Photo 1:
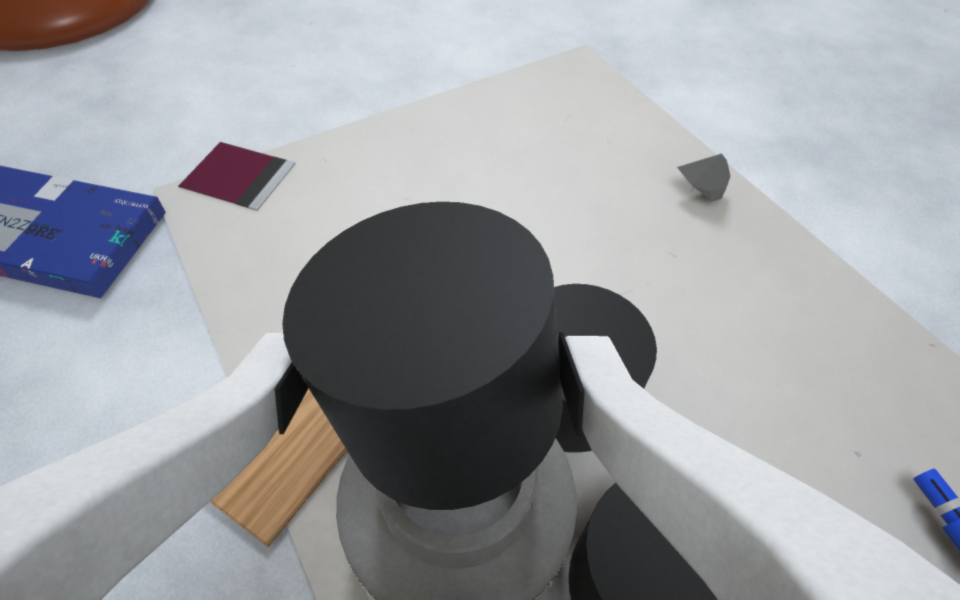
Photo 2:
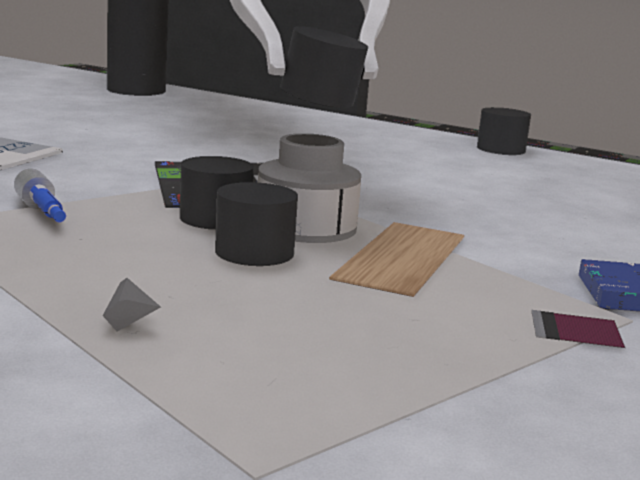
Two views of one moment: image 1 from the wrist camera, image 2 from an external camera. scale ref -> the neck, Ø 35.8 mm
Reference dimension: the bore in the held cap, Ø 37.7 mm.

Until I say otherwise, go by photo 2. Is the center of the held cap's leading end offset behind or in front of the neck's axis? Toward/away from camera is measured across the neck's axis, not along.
in front
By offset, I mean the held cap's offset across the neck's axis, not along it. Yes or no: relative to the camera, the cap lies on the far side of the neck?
No
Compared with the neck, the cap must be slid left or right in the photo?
Left
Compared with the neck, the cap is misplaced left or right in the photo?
Right
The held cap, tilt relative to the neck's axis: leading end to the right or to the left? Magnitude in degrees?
left, 10°
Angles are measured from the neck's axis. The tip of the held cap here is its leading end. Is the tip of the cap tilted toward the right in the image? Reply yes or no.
no
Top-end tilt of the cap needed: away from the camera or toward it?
The top end needs tilting 3° away from the camera.
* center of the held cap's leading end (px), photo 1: x=452, y=404
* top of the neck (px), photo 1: x=456, y=466
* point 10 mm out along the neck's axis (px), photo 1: x=455, y=447
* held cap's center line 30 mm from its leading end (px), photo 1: x=419, y=299
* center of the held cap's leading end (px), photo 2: x=316, y=95
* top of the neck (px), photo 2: x=312, y=139
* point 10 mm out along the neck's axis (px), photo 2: x=313, y=121
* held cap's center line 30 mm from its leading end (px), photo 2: x=330, y=41
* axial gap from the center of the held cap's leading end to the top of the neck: 24.9 mm
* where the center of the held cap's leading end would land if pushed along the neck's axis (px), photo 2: x=313, y=140
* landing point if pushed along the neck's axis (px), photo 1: x=454, y=456
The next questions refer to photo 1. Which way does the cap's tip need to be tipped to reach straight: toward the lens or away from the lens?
Away from the lens, by 6°.
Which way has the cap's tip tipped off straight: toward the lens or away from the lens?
Toward the lens, by 6°.
